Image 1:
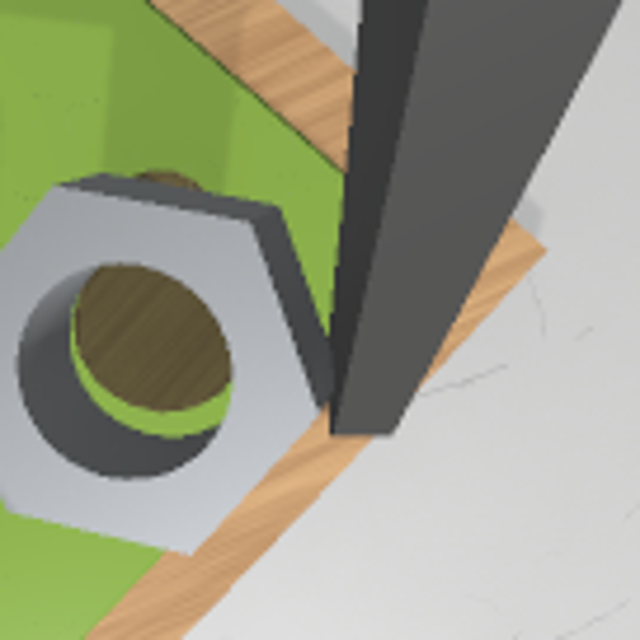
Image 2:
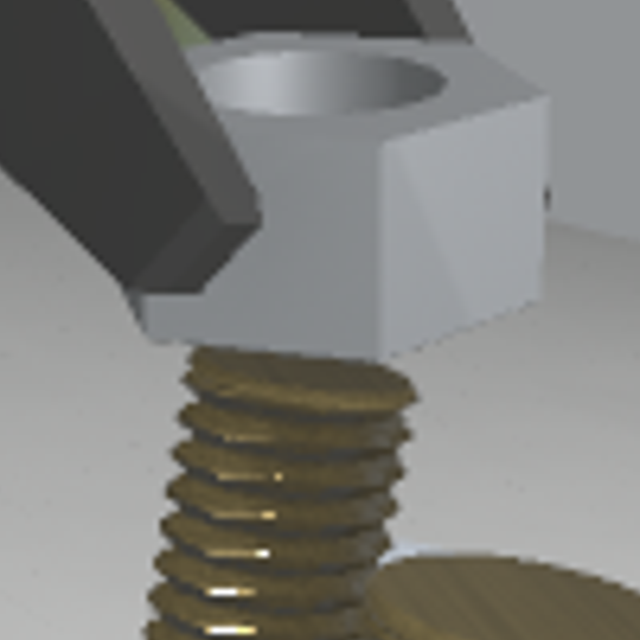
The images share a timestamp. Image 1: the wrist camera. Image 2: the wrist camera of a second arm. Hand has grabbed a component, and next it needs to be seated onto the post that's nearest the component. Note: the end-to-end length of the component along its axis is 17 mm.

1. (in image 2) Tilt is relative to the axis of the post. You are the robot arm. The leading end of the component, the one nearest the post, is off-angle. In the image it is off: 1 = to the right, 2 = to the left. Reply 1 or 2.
1

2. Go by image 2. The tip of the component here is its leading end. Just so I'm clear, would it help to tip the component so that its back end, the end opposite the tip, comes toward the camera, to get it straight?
No

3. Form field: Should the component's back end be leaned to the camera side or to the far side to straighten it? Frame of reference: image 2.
The back end should be leaned 11° to the far side.

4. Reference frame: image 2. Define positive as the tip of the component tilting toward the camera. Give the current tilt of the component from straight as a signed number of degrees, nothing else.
-11
